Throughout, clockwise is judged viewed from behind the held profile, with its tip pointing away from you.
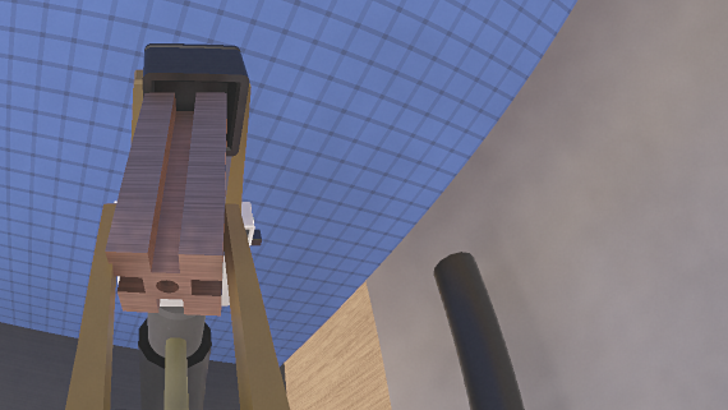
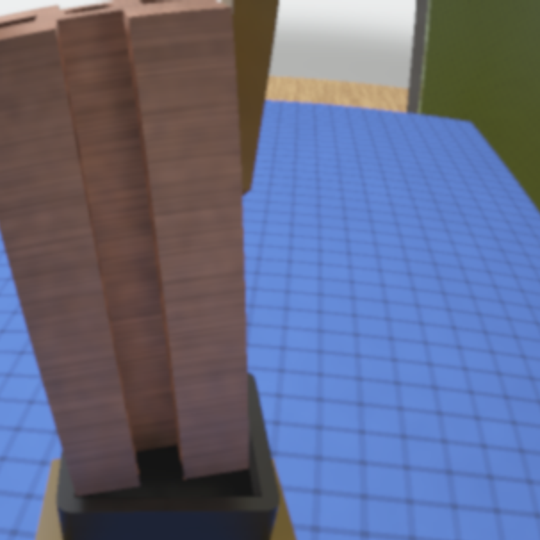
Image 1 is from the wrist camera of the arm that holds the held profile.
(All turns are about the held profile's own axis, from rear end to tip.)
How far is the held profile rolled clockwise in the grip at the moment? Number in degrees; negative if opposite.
-6
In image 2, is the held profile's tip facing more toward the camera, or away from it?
Away
